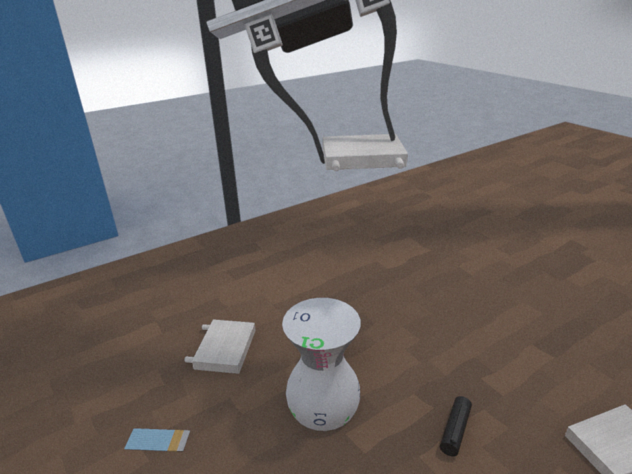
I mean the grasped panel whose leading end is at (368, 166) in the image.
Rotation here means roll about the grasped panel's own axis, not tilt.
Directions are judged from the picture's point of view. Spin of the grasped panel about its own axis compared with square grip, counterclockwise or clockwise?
clockwise
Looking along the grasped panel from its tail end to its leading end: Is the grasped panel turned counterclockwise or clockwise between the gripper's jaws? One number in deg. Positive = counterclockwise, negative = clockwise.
17
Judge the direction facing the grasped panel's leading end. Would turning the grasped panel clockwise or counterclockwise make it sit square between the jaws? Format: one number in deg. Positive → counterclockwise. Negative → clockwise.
17
